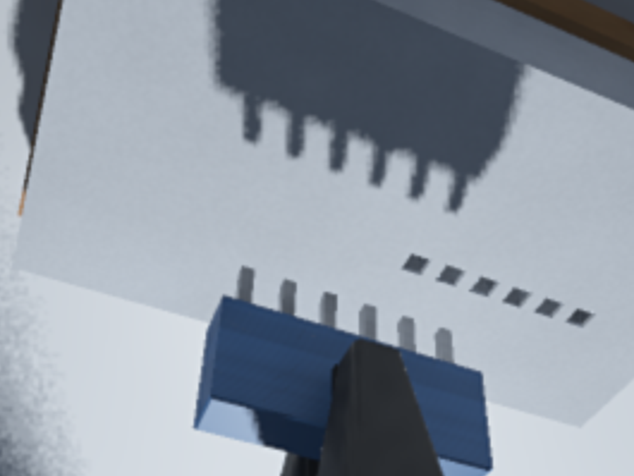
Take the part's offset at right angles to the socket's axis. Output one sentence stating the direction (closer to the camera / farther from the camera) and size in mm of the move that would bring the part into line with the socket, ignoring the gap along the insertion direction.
Move it 11.3 mm farther from the camera.
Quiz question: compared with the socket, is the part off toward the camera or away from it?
Toward it
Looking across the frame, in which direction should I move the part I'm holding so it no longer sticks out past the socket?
To the right.
